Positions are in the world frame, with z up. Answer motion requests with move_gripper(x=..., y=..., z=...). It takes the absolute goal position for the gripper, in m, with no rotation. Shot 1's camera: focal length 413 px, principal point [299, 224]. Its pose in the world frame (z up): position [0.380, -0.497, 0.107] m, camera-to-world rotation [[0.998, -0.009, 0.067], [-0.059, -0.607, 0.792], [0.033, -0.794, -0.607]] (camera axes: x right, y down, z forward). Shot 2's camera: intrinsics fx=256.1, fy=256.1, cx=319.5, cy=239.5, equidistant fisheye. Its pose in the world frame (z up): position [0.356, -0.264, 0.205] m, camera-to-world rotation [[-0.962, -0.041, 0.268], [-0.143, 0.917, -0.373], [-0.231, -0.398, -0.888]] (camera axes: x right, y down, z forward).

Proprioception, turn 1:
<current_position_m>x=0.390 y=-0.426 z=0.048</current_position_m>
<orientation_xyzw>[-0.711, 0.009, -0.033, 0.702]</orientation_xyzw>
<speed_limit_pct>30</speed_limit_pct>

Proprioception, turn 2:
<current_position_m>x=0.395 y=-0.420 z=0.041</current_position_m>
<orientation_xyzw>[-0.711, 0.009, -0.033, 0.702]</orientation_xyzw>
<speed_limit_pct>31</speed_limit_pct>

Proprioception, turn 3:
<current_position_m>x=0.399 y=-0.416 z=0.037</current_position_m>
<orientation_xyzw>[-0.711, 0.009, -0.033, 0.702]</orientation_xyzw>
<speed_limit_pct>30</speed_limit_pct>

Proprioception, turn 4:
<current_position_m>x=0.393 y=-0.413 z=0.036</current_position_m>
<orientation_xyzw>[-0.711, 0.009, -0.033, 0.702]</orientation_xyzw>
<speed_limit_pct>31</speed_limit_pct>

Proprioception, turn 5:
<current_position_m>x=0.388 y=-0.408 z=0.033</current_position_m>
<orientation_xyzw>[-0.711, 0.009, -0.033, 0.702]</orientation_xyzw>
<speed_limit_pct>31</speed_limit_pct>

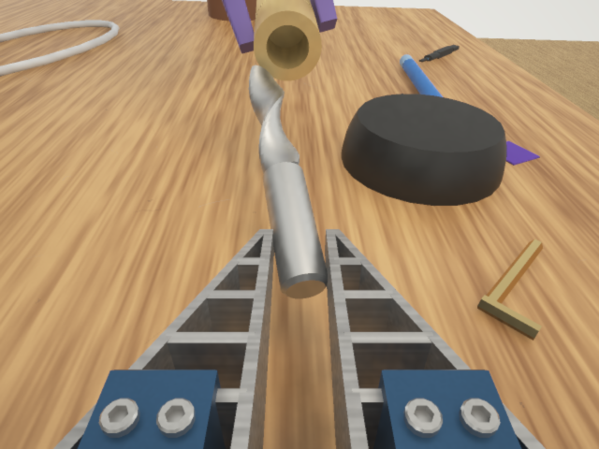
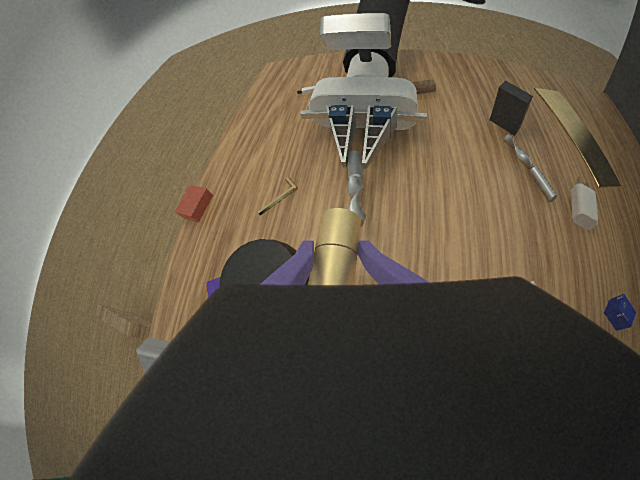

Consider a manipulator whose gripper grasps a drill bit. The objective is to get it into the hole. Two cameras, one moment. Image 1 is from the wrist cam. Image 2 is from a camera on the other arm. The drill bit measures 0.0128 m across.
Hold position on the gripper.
move_gripper(x=0.388, y=-0.408, z=0.033)

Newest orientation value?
[-0.711, 0.009, -0.033, 0.702]

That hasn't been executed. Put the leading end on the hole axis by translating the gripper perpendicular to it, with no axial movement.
move_gripper(x=0.397, y=-0.409, z=0.043)
